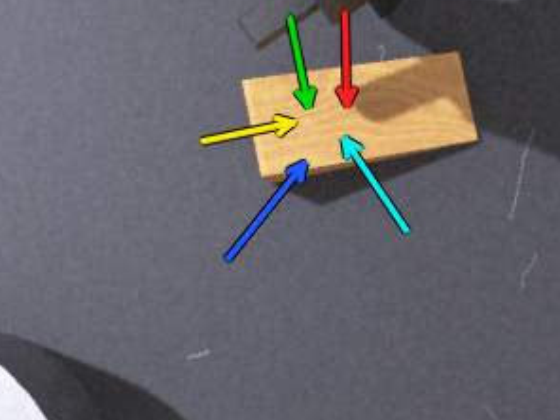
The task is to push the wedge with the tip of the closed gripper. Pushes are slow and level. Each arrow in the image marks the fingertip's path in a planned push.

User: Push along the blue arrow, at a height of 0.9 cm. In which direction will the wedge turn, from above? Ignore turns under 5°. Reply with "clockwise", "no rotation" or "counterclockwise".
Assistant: clockwise
